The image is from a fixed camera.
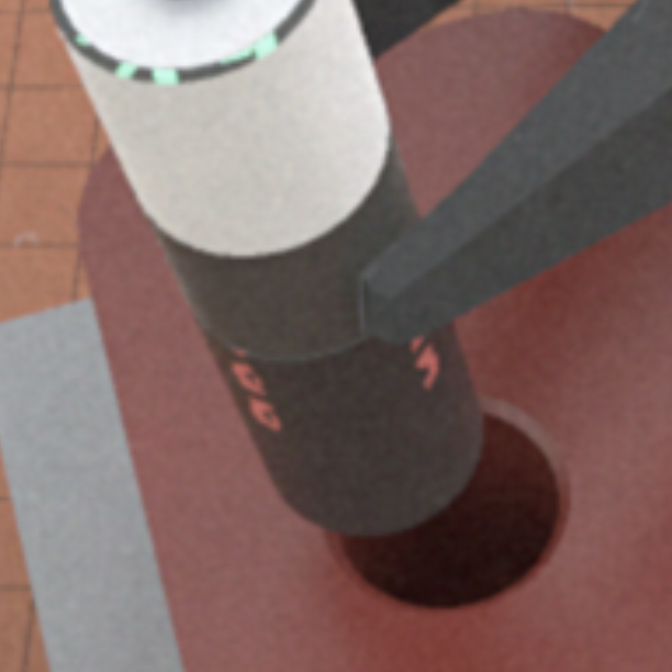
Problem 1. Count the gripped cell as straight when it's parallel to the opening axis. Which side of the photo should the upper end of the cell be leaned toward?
The right.
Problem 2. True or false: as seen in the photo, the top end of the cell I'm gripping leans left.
True
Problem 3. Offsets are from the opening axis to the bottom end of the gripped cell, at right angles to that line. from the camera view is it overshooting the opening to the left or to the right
to the left
